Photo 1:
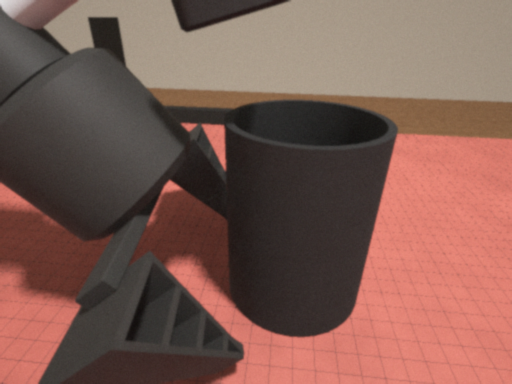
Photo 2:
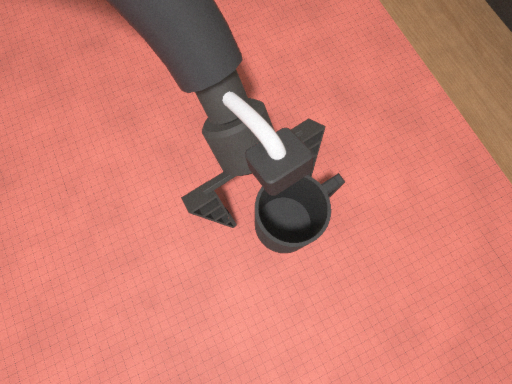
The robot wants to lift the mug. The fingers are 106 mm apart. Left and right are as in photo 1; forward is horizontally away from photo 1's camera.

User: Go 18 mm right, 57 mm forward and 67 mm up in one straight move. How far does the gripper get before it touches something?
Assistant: About 34 mm
